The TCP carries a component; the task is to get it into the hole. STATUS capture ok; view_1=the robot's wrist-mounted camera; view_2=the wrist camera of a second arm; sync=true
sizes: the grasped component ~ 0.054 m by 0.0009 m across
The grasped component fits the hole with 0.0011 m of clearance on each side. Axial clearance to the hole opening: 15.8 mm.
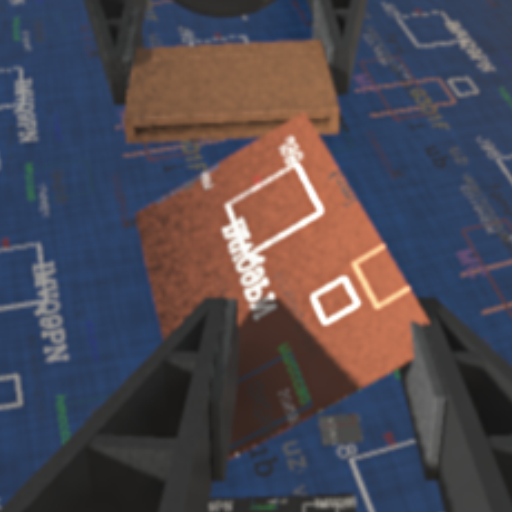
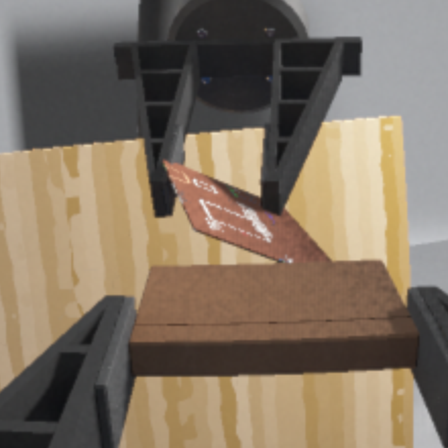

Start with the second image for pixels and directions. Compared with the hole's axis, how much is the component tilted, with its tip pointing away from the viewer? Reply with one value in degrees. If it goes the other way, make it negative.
2
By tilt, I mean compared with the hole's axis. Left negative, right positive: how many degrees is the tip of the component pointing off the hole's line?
12°
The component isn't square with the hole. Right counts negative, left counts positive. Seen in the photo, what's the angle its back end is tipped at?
12°
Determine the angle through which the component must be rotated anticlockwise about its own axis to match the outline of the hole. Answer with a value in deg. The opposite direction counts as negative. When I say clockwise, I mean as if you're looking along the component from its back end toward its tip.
-27
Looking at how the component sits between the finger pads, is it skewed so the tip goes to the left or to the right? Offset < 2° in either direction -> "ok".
Right
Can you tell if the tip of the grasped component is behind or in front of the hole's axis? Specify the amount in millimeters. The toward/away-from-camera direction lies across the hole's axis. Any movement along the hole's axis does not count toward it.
Behind, 2.1 mm
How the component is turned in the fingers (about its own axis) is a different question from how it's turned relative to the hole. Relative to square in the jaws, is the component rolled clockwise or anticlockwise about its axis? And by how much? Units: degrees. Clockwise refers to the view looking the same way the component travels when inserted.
Anticlockwise, 27°
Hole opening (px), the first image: (232, 126)
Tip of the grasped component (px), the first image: (218, 164)
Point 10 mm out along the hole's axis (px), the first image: (233, 146)
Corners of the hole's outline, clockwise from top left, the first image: (133, 126), (330, 117), (330, 126), (134, 135)
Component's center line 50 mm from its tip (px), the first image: (267, 288)
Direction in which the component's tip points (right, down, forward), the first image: [-0.26, -0.52, 0.81]
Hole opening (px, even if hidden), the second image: (267, 278)
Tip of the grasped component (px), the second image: (279, 261)
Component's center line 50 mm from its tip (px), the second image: (242, 210)
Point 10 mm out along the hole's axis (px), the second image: (265, 264)
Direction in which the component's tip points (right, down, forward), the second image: [0.19, 0.24, -0.95]
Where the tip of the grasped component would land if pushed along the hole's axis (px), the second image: (282, 283)
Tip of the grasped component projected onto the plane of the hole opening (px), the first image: (218, 132)
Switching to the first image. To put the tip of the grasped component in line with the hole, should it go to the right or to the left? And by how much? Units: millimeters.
Right, 4.0 mm
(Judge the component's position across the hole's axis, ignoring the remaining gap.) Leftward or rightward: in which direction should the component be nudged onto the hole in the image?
Rightward
